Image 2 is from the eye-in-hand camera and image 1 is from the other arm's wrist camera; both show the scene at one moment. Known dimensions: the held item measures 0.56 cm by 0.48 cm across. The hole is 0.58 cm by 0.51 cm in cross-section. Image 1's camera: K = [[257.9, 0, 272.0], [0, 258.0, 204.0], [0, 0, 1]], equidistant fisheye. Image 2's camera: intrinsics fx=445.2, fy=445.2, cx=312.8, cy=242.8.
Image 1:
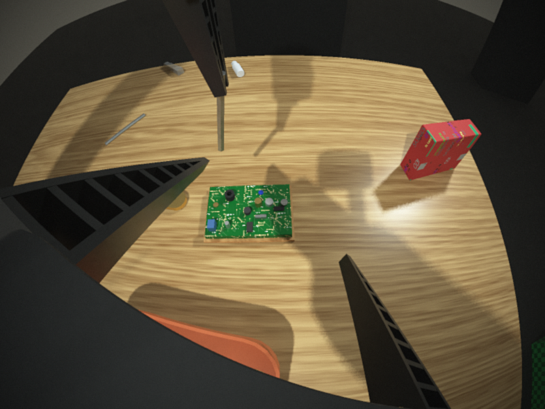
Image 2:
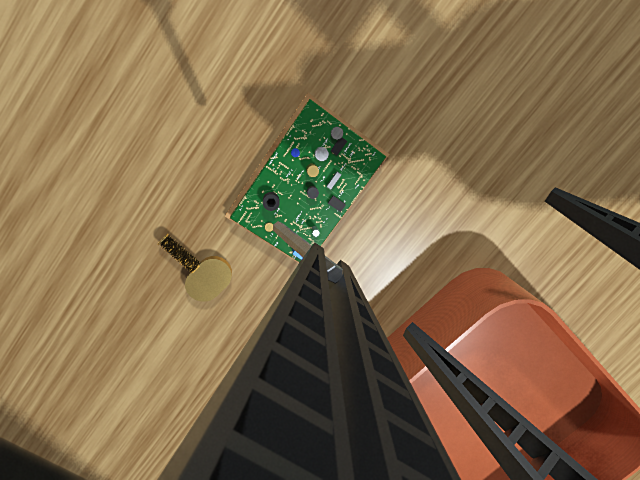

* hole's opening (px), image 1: x=229, y=193
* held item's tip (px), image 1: x=221, y=149
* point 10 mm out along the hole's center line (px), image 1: x=227, y=188
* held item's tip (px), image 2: x=278, y=227
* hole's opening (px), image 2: x=271, y=202
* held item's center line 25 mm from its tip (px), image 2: x=291, y=238
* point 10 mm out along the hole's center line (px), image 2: x=271, y=206
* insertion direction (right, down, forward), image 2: [-0.10, -0.31, 0.95]
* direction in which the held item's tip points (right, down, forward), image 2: [-0.29, -0.21, 0.93]
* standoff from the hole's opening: 67.5 mm
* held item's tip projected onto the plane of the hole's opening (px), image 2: x=275, y=196
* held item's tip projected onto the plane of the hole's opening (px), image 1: x=233, y=193
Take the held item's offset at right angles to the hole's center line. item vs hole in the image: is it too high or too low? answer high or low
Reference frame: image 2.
high
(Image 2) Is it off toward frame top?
Yes
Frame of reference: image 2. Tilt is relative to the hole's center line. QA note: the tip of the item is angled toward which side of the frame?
Left
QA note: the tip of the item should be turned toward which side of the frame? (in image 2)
Right
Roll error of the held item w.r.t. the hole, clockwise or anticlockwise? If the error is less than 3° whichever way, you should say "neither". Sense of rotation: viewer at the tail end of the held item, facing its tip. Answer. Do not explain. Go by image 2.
clockwise
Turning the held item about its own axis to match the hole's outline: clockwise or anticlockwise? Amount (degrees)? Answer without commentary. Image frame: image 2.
anticlockwise, 24°
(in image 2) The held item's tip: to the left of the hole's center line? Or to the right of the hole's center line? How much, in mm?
right, 2.6 mm
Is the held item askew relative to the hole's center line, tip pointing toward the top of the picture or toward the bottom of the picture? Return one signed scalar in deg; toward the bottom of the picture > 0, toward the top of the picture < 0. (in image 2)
5
